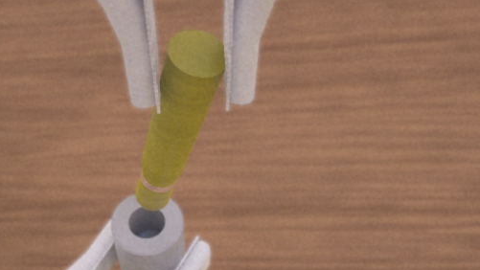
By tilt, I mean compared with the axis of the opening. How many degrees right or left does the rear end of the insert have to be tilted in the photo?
13.5° left.

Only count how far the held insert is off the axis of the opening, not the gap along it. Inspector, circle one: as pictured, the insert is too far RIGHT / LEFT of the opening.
Right

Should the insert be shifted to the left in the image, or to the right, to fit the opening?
It should be shifted to the left.

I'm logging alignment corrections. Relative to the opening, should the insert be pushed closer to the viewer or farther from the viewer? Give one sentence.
It should be pushed farther from the viewer.

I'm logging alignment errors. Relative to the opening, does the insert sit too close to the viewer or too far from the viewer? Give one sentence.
It sits too close to the viewer.

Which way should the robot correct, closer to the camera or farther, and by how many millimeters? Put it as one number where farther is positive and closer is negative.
+1 mm
